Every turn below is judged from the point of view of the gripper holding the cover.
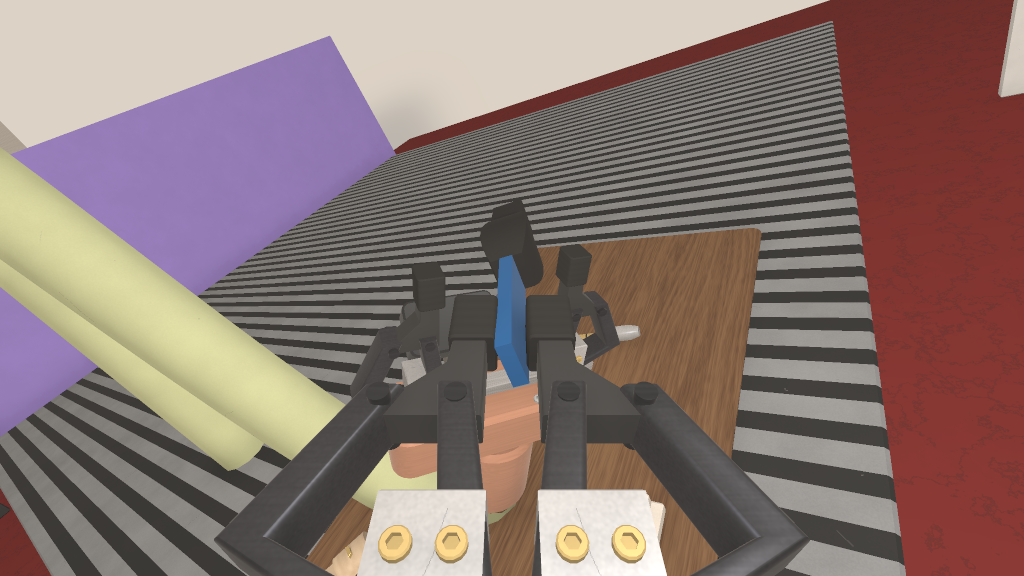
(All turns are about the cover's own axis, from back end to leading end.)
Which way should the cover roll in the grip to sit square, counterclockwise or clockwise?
clockwise

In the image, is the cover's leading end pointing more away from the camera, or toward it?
away

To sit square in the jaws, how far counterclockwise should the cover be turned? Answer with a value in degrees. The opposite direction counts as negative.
-19.0
